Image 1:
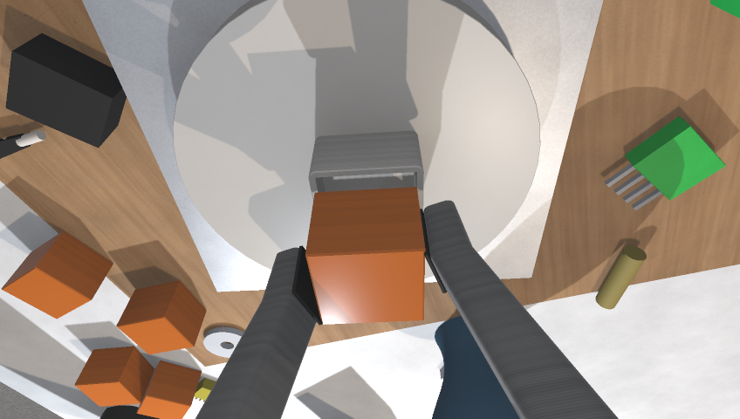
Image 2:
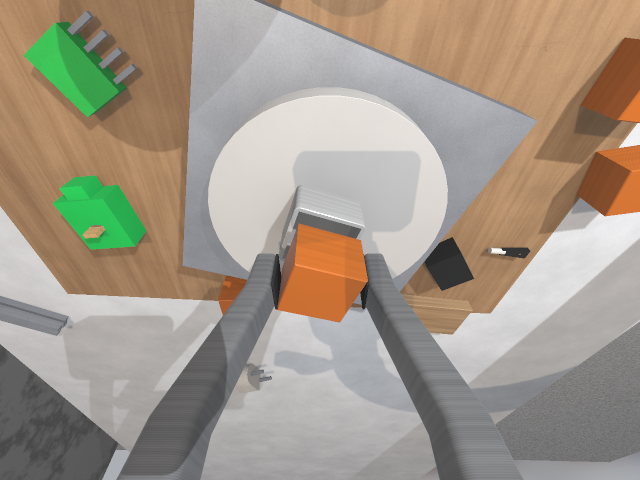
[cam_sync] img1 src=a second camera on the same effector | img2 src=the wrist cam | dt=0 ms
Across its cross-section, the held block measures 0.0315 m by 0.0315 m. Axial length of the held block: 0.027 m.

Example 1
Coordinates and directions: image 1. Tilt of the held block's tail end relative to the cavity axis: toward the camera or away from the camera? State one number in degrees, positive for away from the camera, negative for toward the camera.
0

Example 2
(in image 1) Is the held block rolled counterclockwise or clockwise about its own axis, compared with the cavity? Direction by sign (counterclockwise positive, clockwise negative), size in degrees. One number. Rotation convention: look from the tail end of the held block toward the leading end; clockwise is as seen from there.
0

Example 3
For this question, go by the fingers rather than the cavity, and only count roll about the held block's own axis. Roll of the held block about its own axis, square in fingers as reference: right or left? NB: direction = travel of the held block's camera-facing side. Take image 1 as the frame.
right

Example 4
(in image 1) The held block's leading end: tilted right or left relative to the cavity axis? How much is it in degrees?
0°
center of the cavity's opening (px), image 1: (369, 213)
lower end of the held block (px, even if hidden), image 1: (369, 225)
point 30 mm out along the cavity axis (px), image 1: (369, 280)
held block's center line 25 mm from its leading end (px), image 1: (369, 285)
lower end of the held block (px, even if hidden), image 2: (319, 254)
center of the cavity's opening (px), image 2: (320, 244)
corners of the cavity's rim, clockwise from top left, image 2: (298, 211), (361, 228), (337, 271), (282, 258)
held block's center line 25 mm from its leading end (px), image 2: (319, 293)
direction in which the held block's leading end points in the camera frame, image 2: [0.00, -0.65, 0.76]
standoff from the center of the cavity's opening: 7.1 mm
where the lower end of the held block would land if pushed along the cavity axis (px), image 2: (319, 245)
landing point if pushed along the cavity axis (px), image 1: (369, 211)
